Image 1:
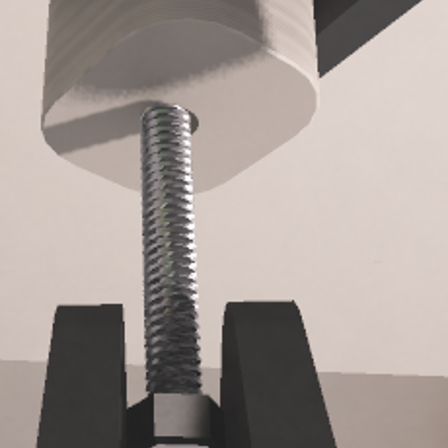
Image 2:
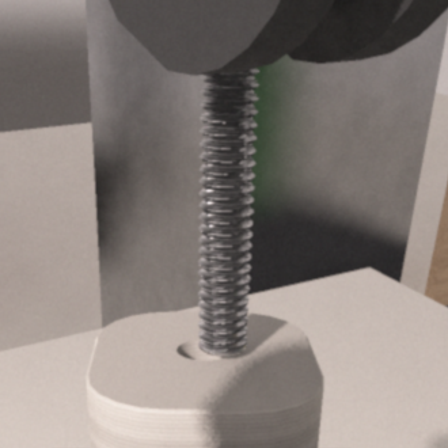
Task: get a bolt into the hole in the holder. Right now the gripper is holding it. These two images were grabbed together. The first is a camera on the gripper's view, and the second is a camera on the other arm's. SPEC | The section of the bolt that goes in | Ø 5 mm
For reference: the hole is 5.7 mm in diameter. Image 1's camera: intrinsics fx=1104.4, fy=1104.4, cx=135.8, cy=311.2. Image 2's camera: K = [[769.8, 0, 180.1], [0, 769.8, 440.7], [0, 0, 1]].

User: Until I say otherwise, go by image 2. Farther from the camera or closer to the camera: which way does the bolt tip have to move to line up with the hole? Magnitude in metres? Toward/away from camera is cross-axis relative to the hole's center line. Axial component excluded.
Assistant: 0.0013 m farther

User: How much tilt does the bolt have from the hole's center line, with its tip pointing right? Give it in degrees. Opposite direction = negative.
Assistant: 0

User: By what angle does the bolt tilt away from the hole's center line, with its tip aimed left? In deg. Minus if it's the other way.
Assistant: 0

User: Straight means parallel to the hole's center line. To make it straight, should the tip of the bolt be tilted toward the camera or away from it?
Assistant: The tip should be tilted 3° toward the camera.

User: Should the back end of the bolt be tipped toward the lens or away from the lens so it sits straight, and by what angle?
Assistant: Away from the lens, 3°
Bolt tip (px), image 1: (164, 117)
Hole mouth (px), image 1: (170, 123)
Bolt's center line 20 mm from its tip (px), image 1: (170, 293)
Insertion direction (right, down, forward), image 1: [0.02, -0.89, 0.46]
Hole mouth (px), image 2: (204, 349)
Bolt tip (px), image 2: (222, 347)
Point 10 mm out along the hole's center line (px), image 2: (205, 252)
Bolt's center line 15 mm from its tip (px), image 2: (226, 194)
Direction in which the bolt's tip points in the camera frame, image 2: [0.00, 0.86, 0.52]
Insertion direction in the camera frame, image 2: [0.00, 0.88, 0.48]
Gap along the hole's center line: 0.0008 m
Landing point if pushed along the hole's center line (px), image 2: (222, 354)
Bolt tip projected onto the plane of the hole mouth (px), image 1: (164, 110)

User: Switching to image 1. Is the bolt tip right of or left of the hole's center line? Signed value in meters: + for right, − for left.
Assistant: -0.0006

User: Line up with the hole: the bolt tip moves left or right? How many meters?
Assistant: 0.0006 m right

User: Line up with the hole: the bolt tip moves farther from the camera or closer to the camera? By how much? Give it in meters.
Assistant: 0.0021 m farther

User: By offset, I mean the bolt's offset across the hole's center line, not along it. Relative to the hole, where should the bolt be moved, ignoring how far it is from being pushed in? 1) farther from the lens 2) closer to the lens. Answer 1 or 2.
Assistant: 1

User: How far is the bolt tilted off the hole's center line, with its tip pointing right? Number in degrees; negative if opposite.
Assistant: -2
